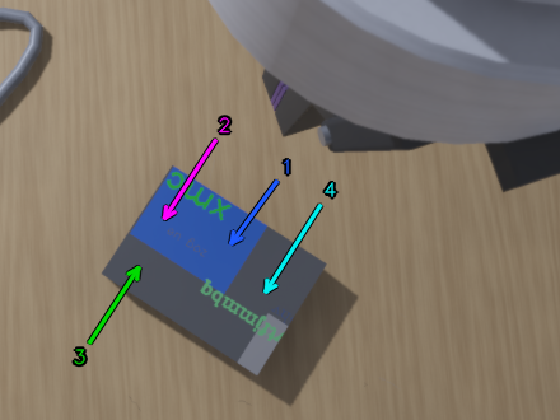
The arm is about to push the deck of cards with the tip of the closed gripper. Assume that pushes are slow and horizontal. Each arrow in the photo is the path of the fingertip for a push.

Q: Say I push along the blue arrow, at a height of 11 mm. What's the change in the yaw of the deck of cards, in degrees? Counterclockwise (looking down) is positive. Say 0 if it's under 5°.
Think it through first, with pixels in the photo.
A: The push goes from (276, 181) to (231, 243).
In the photo, it goes mostly down.
The center of mass is at (213, 269).
The push's line passes through the center of mass.
Pushing down, through the center of mass, slides it with almost no turn.
Answer: 0
